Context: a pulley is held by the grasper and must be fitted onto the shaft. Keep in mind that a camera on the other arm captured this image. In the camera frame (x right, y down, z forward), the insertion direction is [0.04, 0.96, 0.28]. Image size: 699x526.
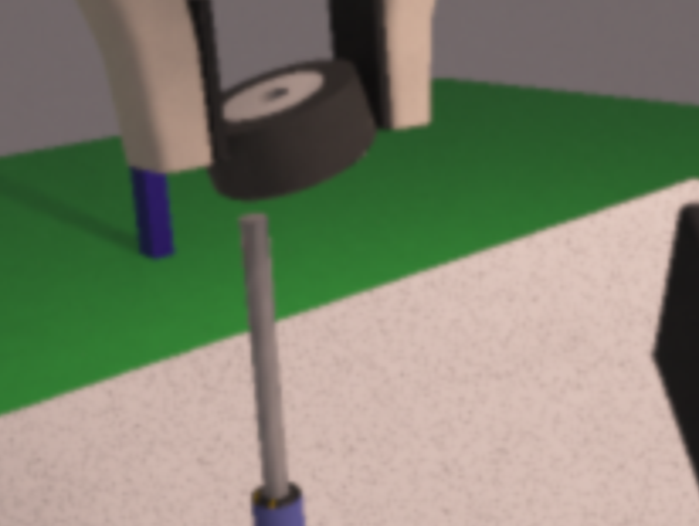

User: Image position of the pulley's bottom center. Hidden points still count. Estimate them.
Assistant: (296, 160)
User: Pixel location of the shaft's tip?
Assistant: (253, 217)
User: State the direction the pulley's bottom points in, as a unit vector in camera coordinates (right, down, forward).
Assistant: [0.29, 0.85, 0.44]
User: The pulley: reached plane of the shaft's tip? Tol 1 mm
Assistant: No
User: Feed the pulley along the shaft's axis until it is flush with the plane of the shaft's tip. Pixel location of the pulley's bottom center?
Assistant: (301, 240)
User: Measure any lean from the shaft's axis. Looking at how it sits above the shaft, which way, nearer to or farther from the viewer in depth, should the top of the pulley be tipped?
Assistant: Away from the viewer
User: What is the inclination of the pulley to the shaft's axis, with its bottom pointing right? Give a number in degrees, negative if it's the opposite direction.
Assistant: 16
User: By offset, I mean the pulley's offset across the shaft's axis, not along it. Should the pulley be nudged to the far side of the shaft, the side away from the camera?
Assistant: Yes
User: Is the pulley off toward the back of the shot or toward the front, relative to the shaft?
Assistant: Toward the front
